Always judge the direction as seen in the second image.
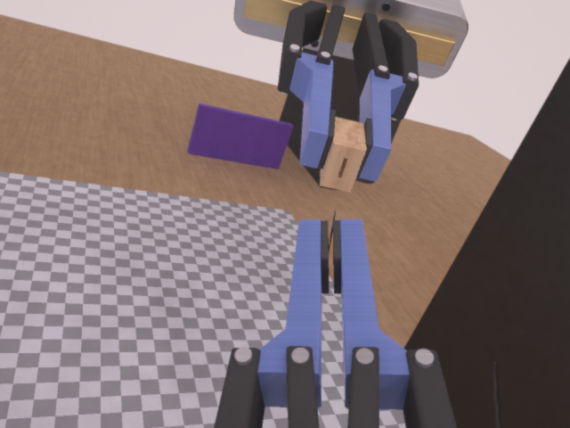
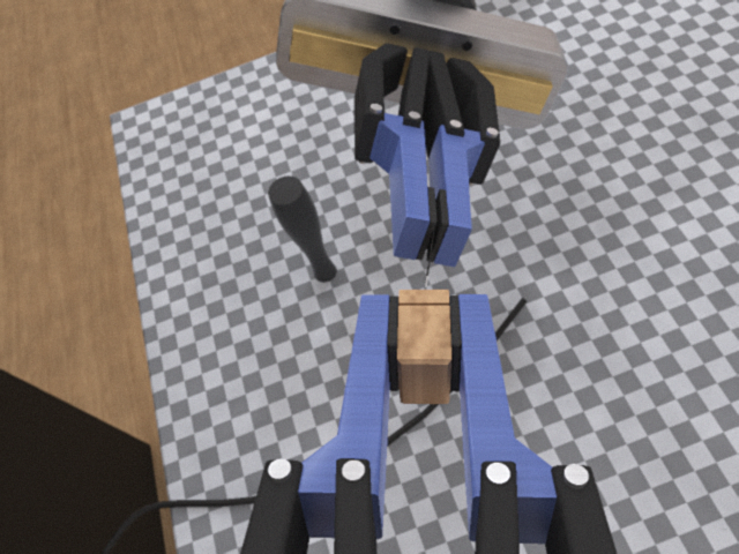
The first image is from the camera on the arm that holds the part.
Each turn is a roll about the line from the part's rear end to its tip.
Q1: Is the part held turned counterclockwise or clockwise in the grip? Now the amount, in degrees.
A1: 11° counterclockwise

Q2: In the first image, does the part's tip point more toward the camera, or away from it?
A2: away
